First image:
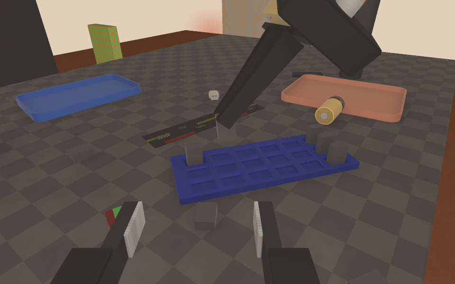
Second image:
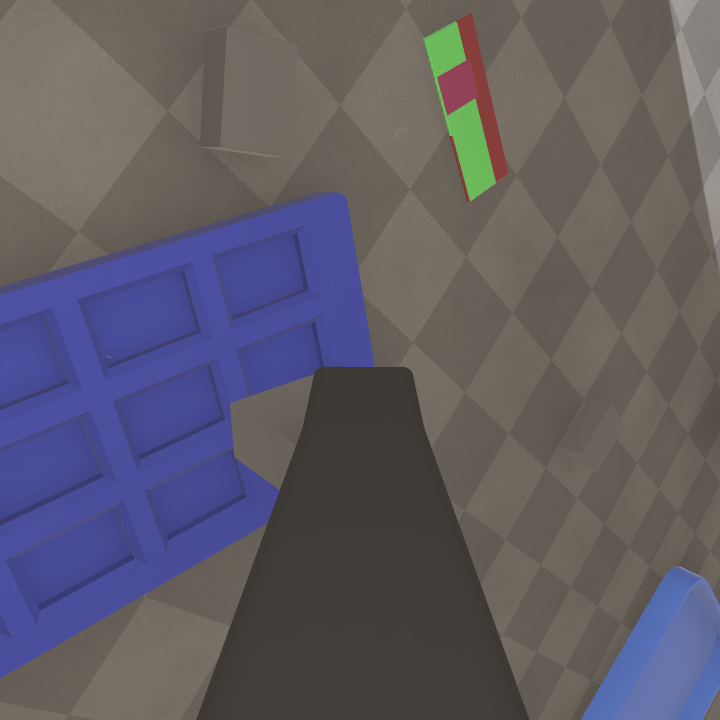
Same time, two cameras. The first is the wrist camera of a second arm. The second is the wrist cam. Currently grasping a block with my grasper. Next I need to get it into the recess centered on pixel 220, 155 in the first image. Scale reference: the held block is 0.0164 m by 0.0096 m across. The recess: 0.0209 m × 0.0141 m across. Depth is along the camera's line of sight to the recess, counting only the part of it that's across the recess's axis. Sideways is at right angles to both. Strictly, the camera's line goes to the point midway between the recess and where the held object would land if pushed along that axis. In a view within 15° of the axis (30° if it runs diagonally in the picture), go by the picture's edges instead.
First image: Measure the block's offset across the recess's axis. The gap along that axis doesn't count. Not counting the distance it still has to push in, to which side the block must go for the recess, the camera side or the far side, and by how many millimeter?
To the far side, 34.9 mm.
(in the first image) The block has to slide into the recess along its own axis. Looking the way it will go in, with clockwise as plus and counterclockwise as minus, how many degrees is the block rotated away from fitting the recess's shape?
+8.0°
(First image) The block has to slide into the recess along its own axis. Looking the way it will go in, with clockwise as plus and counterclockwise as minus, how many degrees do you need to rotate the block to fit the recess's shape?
-8.0°
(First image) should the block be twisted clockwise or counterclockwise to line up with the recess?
counterclockwise
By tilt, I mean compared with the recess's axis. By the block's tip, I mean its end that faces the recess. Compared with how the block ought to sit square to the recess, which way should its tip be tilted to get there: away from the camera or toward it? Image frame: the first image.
Away from the camera
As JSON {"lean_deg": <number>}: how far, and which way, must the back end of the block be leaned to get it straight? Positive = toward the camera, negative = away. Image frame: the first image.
{"lean_deg": 3.8}
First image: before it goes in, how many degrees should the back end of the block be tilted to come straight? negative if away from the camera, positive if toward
+3.8°
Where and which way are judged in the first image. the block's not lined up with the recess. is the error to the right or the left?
to the right
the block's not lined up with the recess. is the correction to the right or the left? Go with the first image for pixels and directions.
to the left
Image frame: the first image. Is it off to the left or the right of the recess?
right
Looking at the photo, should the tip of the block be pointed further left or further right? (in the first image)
It should be pointed further left.
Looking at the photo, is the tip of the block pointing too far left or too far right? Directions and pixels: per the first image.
It's pointing too far right.
